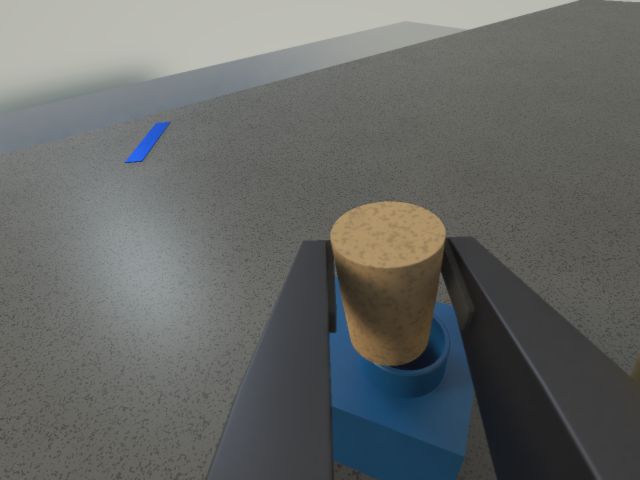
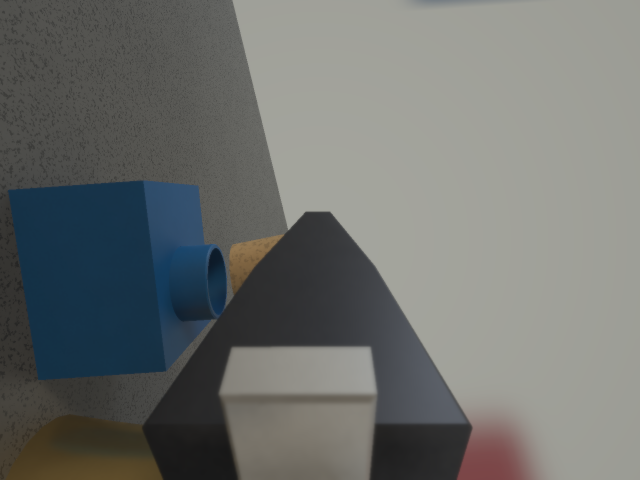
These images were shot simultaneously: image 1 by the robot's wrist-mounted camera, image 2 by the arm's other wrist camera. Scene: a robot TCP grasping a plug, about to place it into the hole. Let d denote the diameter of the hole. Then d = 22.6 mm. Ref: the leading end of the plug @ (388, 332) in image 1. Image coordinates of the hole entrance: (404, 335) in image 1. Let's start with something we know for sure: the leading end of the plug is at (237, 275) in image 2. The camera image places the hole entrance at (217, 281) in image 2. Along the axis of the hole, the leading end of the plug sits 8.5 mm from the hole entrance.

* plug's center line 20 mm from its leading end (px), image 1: (387, 275)
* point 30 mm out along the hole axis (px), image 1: (412, 255)
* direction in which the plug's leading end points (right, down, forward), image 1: [0.12, 0.80, 0.59]
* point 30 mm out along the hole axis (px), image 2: (306, 275)
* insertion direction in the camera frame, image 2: [-1.00, 0.07, 0.00]
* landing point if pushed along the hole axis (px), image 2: (211, 277)
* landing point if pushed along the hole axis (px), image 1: (387, 352)
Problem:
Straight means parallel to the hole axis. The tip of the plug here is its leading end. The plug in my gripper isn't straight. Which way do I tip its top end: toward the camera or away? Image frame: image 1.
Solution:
Toward the camera.
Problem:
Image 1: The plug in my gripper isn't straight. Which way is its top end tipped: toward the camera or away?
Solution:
Away from the camera.
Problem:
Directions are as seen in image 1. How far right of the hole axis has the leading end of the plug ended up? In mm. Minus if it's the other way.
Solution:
-4.1
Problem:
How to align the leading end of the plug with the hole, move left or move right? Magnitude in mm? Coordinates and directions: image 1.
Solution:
4.1 mm right
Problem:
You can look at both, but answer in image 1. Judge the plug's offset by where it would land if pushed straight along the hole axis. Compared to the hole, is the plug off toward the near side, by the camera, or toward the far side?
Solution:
Toward the near side, 6.4 mm.
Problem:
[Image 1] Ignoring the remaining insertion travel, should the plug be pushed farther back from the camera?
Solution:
Yes.
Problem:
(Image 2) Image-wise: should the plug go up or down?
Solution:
Down
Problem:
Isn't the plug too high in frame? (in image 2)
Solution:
Yes
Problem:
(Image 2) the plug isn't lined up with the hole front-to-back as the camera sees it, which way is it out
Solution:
forward, toward the camera
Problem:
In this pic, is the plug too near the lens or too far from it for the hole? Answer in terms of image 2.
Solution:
Too near
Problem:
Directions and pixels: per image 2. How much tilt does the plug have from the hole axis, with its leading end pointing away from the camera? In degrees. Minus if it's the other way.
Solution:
0
